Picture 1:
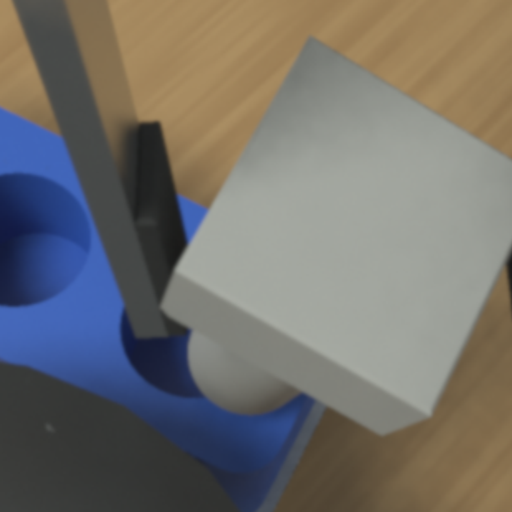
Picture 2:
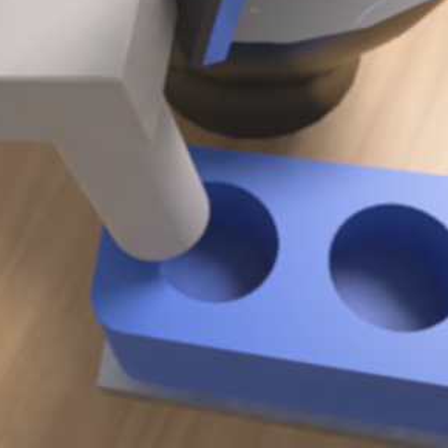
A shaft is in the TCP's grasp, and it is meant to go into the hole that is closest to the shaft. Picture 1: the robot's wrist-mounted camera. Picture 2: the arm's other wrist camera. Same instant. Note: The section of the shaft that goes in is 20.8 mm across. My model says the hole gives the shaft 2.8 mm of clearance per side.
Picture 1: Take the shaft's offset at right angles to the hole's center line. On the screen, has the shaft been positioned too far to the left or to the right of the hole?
It has been positioned too far to the right.
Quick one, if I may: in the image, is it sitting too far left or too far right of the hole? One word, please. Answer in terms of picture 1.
right
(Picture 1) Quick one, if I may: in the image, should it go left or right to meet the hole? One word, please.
left
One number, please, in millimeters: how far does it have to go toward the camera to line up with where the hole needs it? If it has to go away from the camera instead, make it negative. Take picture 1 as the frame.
-6.5 mm
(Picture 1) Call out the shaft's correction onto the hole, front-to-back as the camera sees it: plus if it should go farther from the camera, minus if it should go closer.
+6.5 mm
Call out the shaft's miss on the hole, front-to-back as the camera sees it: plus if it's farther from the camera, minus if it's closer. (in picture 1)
-6.5 mm
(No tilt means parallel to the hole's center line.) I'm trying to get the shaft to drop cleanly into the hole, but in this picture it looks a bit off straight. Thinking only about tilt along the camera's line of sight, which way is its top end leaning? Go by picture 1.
Toward the camera
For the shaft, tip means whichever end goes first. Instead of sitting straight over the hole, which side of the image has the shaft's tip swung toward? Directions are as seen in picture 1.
Left
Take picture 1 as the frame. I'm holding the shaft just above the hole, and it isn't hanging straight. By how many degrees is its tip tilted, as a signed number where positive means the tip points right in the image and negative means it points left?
-8°
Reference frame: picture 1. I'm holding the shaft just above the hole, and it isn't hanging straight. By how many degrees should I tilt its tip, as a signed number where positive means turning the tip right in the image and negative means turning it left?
8°
